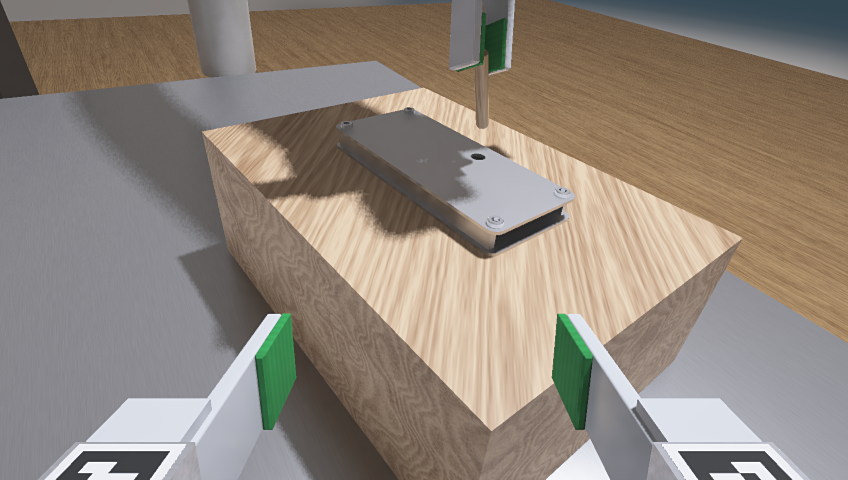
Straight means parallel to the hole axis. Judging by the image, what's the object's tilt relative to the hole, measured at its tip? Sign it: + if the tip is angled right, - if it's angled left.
7.4°
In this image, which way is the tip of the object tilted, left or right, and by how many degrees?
Right, 7.4 degrees
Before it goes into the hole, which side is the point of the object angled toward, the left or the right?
It's angled toward the right.
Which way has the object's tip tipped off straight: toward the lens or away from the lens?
Away from the lens, by 17.3°.
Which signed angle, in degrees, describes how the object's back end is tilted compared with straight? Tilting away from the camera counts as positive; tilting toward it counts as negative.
-17.3°
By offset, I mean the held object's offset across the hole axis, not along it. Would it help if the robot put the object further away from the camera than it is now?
Yes
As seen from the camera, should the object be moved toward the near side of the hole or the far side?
far
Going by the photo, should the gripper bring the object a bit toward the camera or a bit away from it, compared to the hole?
A bit away from the camera, 2.4 mm.
